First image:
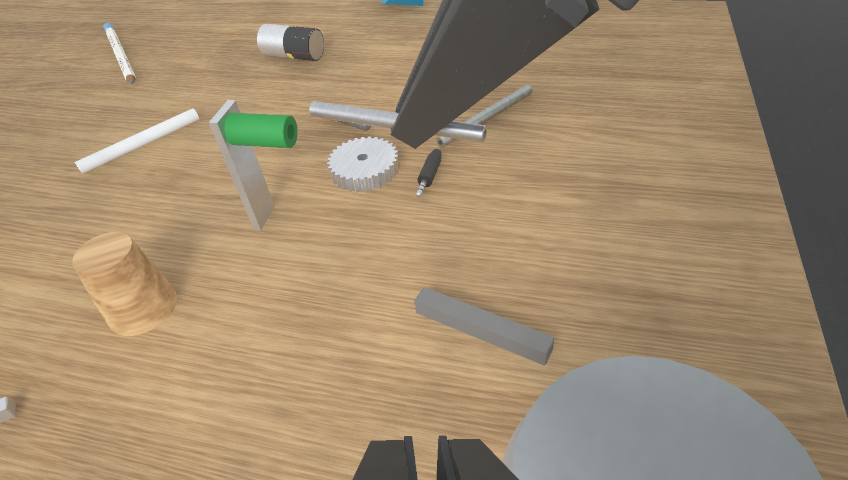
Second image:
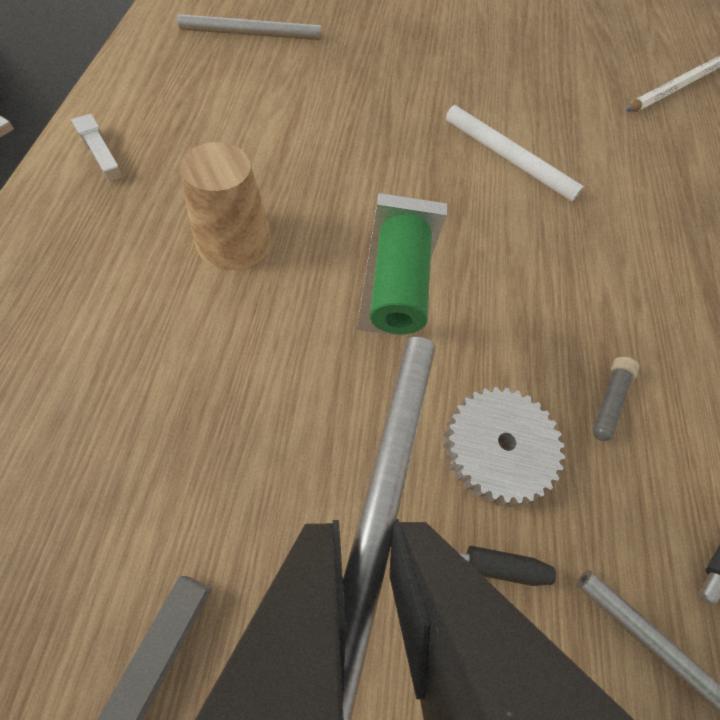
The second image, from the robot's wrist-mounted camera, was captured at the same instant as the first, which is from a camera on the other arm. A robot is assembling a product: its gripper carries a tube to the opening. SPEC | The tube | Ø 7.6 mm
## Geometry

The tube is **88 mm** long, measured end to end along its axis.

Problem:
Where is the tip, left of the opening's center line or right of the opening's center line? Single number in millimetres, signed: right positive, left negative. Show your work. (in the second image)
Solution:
Tip at (420,345), opening at (398,320)
Gap along the axis ≈ 13.3 mm
Pushed straight in, it lands at (423,301)
Its miss has a component of 23.3 px right
Scale that way ≈ 3.67 px/mm
Offset = 23.3 / 3.67 = 6.3 mm
So: 6.3
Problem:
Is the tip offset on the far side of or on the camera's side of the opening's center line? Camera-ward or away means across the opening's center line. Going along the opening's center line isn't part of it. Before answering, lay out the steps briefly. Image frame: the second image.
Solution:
The second image: tip at (420,345), opening at (398,320)
The first image: tip at (313,108), opening at (290,132)
Let g be the gap along the axis, d the offset away from the second image's camera, and s the offset to the right in the second image
s ≈ 6.3 mm
In the second image it looks 5.7 mm out along the axis: 0.85 g + 0.53 d - 0.02 s = 5.7
In the first image it looks -11.8 mm across the axis (down is positive): 0.72 d - 0.69 s = -11.8
Solving: g = 13.3 mm, d = -10.4 mm
So: Camera's side
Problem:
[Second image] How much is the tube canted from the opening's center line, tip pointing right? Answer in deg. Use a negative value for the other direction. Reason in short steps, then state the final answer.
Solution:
Tip at (420,345)
50 mm back along its center line: (369,555)
If it were straight, that would be at (407,563)
The difference has a component of 39.4 px left
At about 5.02 px/mm, that's 39.4 / 5.02 = 7.8 mm
Its back end leans asin(7.8 / 50) = 9° that way, so its tip points right
So: 9
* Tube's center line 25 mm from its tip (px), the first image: (359,115)
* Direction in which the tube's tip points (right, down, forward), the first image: [-0.93, -0.20, 0.31]
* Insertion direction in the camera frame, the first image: [-0.97, -0.09, 0.21]
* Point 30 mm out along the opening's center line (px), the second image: (389,420)
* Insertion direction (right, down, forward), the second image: [0.11, -0.89, 0.45]
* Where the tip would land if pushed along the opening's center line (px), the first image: (288,107)
